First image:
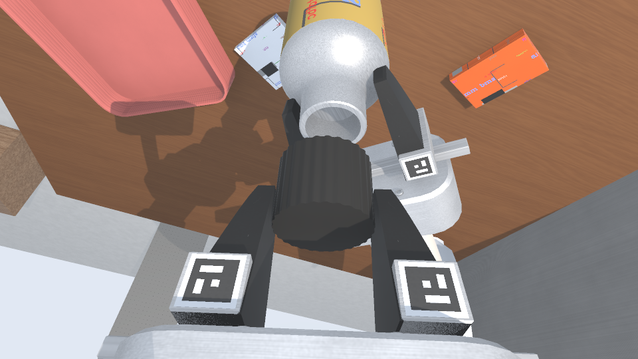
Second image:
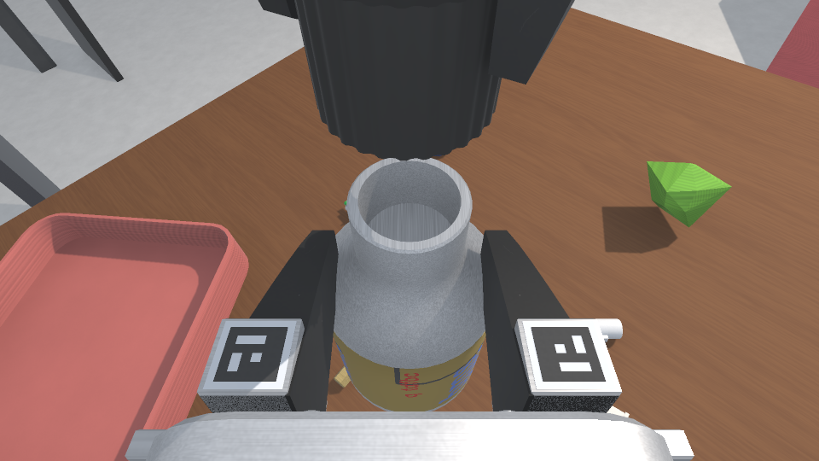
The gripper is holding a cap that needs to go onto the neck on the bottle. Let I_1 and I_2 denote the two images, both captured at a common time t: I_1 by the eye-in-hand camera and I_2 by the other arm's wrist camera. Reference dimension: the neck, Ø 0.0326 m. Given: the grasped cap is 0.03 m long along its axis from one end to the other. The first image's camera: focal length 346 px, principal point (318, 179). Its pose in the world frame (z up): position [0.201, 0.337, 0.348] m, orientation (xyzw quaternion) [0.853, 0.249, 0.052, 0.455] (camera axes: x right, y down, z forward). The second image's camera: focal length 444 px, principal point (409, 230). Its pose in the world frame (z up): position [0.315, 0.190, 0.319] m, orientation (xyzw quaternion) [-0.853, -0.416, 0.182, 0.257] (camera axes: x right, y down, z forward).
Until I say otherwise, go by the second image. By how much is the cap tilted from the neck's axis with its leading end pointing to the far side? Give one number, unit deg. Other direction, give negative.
0
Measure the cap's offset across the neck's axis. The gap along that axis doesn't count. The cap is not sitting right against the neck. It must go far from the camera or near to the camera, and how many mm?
Near to the camera, by 5.8 mm.
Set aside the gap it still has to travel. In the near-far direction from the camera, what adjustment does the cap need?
Move it nearer the camera.
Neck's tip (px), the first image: (332, 128)
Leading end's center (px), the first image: (325, 167)
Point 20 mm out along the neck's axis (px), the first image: (332, 160)
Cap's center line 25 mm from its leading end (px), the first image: (323, 218)
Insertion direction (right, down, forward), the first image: [0.04, -0.80, 0.60]
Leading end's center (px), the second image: (406, 95)
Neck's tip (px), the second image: (409, 198)
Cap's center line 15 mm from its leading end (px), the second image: (406, 29)
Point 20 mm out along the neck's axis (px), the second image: (409, 142)
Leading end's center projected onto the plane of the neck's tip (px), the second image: (407, 181)
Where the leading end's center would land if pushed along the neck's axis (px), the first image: (326, 120)
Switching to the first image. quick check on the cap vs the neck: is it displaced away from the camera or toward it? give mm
toward the camera, 5.0 mm
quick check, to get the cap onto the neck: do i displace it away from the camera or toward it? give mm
away from the camera, 5.0 mm
